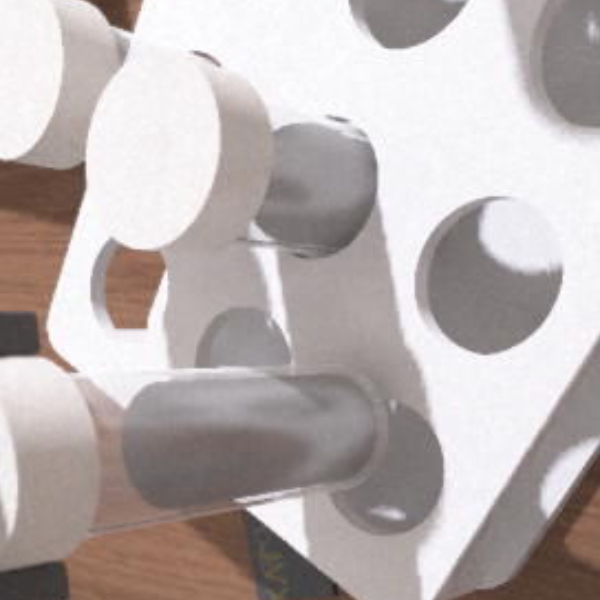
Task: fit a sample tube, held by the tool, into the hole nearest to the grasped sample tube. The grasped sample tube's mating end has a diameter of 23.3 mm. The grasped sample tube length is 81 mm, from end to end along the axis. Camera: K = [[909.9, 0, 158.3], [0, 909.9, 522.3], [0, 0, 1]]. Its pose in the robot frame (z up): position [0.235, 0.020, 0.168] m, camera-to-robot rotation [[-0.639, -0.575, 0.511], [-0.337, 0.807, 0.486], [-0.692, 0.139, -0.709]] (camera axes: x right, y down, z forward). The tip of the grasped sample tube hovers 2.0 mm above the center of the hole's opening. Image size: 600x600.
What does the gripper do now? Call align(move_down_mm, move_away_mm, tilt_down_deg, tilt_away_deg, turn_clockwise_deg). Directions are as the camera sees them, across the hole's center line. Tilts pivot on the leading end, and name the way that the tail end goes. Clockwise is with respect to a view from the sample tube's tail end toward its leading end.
align(8.6, -6.5, 0, -4, 0)
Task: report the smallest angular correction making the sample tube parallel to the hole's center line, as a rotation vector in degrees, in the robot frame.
[2, -3, 0]
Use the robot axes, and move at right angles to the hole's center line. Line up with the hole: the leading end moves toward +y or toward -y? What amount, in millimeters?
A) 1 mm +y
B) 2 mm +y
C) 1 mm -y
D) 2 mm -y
B
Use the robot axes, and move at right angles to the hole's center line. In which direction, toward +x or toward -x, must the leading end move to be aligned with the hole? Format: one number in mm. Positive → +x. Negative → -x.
-11
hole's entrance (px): [380, 468]
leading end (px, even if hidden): [338, 427]
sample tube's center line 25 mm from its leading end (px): [247, 437]
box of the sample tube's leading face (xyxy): [294, 370, 385, 483]
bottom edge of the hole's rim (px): [389, 535]
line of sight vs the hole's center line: 31°
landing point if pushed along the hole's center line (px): [343, 426]
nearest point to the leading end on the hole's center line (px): [375, 469]
